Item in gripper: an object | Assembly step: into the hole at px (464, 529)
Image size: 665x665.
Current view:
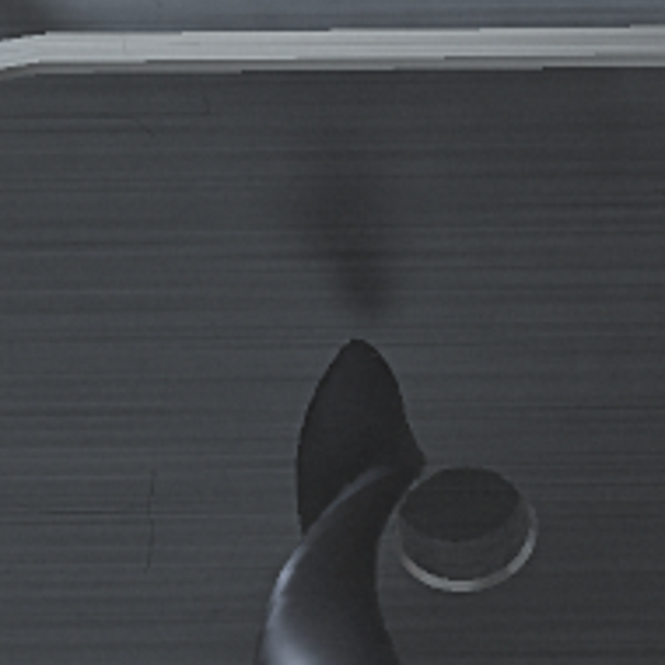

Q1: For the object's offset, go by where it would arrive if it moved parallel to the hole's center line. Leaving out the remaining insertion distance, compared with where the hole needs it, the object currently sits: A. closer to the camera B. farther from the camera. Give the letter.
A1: A
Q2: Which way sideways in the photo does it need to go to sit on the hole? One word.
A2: right
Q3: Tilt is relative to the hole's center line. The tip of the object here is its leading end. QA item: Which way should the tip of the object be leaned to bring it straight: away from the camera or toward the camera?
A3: The tip should be leaned 2° toward the camera.
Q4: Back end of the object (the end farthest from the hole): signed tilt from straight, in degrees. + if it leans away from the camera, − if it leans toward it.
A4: -2°
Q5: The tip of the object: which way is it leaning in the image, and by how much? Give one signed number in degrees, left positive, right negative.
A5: -8°
